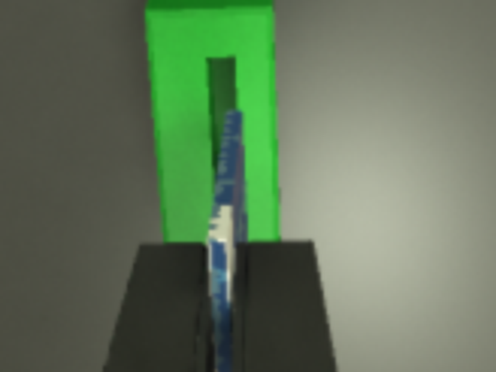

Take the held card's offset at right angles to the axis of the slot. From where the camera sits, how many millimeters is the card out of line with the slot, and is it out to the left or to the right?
2 mm, to the right
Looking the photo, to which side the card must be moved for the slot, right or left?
Left
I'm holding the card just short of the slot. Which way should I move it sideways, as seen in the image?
Left.
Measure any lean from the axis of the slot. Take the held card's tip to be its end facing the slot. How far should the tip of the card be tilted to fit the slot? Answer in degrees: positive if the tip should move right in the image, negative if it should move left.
-1.9°
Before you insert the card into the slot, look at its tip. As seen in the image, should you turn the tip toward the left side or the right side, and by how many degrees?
The left side, 1.9 degrees
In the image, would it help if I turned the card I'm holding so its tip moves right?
No
